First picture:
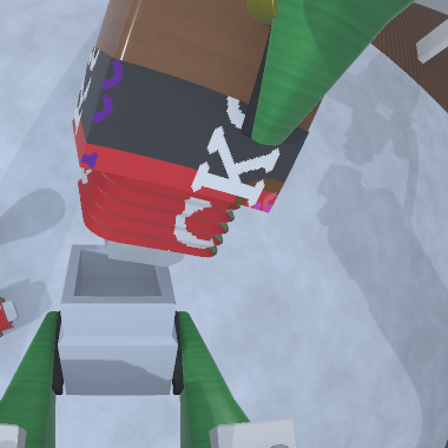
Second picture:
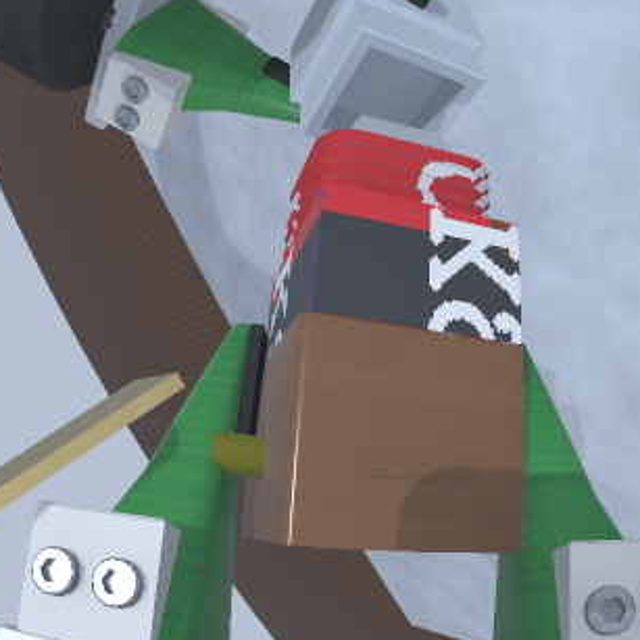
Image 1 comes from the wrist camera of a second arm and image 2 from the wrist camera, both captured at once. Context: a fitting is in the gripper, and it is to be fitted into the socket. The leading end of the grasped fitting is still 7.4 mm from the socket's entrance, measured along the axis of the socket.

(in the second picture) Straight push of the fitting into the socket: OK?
Not yet. Tilt the fitting's rear end 10° right and 13° closer to the camera, pivoting on its leading end. Twist it 9° clockwise, as seen from its rear end. Move the fitting 2.2 mm right and 2.8 mm closer to the camera. Then guide it straight in.
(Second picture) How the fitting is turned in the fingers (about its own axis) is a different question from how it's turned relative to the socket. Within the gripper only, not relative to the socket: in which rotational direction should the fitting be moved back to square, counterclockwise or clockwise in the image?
Counterclockwise
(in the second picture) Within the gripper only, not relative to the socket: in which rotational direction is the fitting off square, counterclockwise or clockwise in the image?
Clockwise
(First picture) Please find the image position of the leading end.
x=132, y=245
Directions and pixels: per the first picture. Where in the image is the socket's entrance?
x=117, y=270
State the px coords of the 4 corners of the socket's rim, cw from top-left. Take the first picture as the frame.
x=80, y=249, x=154, y=249, x=162, y=296, x=73, y=296
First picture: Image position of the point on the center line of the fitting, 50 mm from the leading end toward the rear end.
x=211, y=34
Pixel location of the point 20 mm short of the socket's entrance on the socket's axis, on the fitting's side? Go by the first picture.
x=117, y=195
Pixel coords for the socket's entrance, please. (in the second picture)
x=392, y=106
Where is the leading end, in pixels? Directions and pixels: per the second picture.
x=387, y=145
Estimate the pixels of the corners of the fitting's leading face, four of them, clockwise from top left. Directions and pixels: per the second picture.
x=361, y=114, x=438, y=133, x=409, y=172, x=339, y=156
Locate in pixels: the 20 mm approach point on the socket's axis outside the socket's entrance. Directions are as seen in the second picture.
x=405, y=181
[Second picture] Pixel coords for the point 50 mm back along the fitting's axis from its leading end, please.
x=371, y=426
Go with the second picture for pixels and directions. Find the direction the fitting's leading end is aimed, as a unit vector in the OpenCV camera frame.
[0.05, -0.93, 0.36]
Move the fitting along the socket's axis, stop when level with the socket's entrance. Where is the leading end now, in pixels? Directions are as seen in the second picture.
x=382, y=119
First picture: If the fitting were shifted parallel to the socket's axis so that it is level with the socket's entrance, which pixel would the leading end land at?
x=132, y=270
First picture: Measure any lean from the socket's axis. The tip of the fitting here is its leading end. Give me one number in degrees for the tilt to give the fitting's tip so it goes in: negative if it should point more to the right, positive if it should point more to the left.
-16°
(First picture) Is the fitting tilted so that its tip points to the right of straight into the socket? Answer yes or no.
no
